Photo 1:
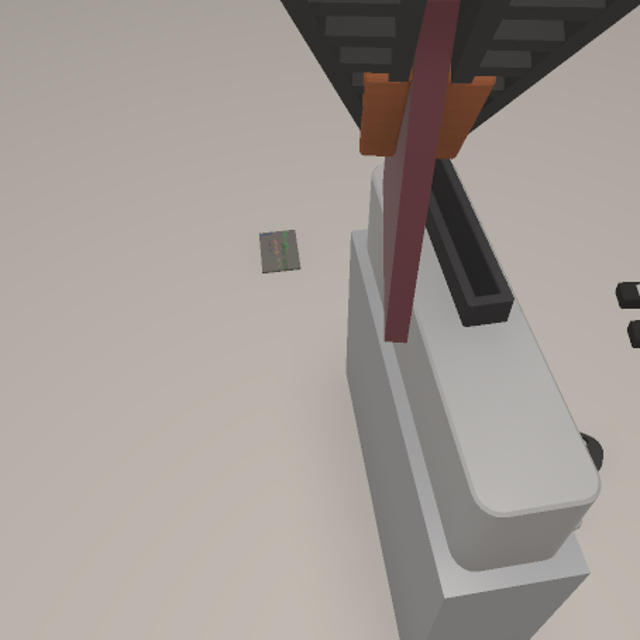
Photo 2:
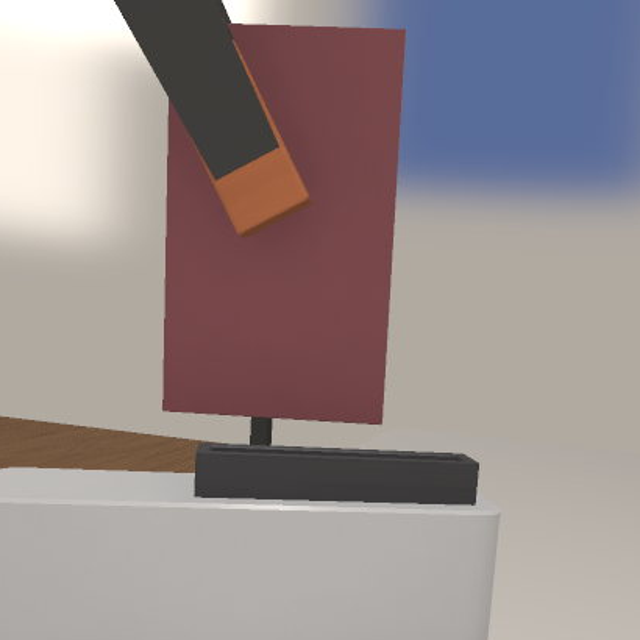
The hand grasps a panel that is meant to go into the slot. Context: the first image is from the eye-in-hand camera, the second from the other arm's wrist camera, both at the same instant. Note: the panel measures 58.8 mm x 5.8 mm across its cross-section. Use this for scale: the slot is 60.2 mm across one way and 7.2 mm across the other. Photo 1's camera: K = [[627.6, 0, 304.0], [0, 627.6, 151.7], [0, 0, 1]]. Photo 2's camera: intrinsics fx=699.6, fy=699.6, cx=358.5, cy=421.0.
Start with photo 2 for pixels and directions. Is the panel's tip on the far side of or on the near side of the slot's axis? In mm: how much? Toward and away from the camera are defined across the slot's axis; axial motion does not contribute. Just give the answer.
22.5 mm to the far side

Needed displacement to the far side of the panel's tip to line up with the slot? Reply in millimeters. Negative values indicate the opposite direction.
-22.5

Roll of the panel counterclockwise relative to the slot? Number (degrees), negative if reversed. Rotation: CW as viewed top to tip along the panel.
-13

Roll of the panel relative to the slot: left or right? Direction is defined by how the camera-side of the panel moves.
left

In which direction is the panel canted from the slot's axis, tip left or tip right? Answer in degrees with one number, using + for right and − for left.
1

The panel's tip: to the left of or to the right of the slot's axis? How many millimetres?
17.2 mm left
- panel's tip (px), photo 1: (393, 252)
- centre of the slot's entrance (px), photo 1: (454, 216)
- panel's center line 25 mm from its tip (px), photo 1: (399, 193)
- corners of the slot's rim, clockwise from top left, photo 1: (418, 155), (438, 153), (500, 292), (475, 295)
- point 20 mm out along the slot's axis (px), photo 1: (463, 170)
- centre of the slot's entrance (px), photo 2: (339, 453)
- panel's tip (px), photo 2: (273, 416)
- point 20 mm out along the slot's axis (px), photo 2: (344, 370)
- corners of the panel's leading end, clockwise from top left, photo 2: (162, 411), (169, 409), (382, 422), (381, 425)
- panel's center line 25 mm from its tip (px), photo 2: (277, 323)
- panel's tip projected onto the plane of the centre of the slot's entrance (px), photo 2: (272, 434)
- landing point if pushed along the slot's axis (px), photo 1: (392, 262)

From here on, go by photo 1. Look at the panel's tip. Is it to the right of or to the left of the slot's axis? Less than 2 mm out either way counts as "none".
left

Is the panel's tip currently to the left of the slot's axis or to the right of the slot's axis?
left
